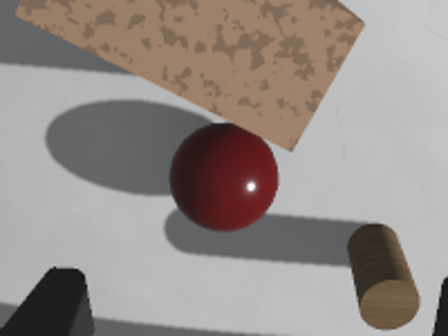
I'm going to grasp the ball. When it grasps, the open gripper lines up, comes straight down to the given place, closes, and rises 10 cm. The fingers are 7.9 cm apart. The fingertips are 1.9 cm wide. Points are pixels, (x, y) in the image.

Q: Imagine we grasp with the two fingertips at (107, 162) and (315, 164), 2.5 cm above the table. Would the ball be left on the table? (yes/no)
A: no
